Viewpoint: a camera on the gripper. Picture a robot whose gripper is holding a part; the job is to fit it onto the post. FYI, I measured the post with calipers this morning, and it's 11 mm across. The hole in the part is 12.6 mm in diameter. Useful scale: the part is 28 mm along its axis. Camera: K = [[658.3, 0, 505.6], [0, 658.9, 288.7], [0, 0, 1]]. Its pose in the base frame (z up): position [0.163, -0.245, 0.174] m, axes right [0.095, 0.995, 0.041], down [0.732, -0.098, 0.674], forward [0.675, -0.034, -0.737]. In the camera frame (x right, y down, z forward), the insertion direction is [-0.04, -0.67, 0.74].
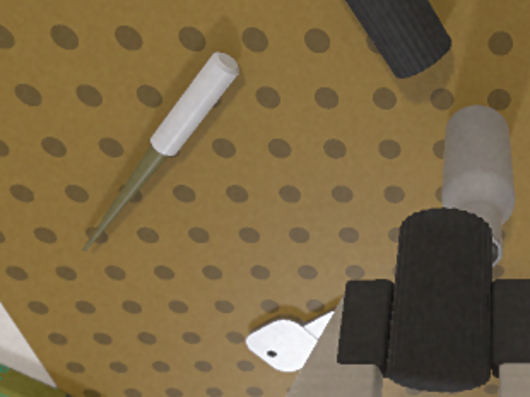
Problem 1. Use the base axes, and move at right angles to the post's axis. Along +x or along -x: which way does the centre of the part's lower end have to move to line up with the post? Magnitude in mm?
+x, 23.8 mm
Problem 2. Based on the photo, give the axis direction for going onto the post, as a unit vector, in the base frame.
[0.00, 0.00, -1.00]
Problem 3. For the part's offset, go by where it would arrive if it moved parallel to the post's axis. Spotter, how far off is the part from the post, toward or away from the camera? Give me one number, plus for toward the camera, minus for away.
+23.1 mm
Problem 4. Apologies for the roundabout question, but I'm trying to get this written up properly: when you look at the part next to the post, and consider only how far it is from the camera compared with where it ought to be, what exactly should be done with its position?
Move it farther from the camera
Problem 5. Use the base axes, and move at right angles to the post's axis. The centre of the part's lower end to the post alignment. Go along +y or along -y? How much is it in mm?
+y, 3.5 mm
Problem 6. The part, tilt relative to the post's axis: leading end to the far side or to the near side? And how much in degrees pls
Near side, 21 degrees
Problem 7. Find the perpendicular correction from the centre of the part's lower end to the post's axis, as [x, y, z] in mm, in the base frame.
[23.8, 3.5, 0.0]
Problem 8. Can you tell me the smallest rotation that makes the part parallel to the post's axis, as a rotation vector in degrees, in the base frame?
[-4, -20, 0]
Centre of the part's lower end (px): (446, 233)
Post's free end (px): (479, 252)
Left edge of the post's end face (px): (456, 252)
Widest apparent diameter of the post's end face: 47 px
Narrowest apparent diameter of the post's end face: 36 px
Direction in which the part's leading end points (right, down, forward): [0.00, -0.89, 0.45]
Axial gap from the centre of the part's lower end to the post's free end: 22.7 mm
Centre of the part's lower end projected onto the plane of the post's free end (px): (449, 166)
